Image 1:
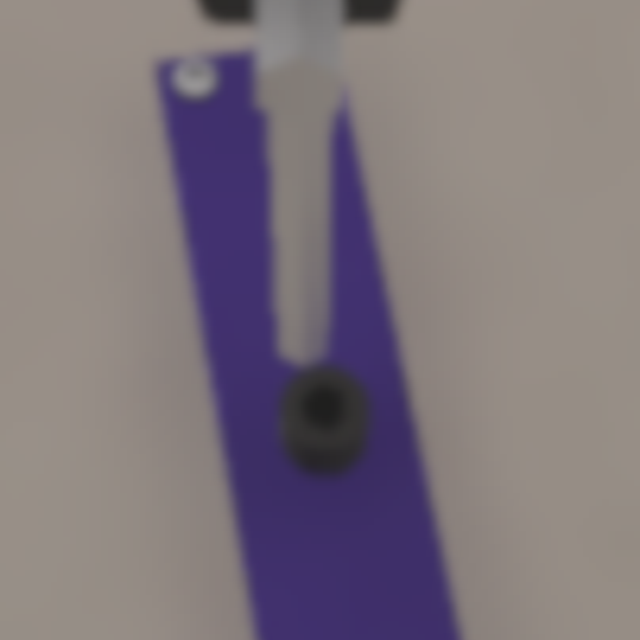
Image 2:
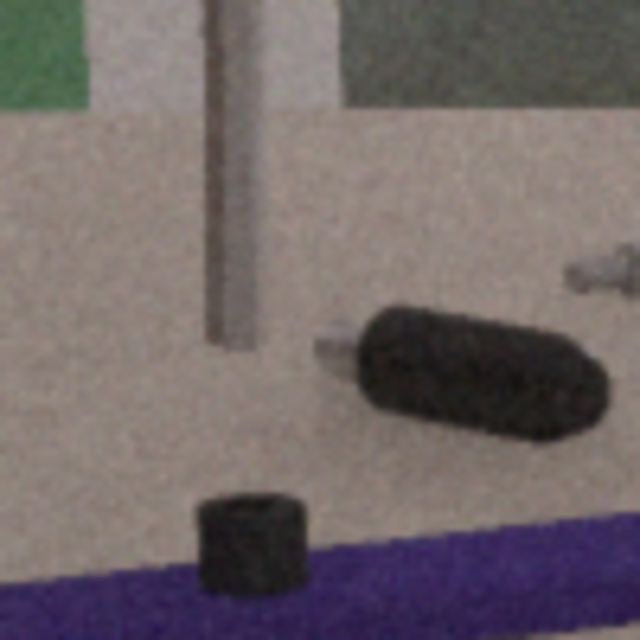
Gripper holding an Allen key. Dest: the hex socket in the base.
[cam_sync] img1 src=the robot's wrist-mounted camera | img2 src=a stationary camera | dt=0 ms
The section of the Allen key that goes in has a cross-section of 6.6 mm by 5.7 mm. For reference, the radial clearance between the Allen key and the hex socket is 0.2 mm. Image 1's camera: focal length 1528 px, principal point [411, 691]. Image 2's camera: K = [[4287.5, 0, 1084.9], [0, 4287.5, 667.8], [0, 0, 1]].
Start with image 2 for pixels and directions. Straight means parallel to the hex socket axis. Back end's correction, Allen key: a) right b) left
b

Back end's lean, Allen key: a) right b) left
a

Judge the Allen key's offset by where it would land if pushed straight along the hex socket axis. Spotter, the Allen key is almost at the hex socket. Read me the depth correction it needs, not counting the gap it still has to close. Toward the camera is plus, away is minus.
+2.7 mm

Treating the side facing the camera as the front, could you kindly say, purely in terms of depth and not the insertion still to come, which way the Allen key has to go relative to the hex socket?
Toward the front

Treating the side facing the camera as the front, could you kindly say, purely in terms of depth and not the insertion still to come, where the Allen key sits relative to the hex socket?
Behind it
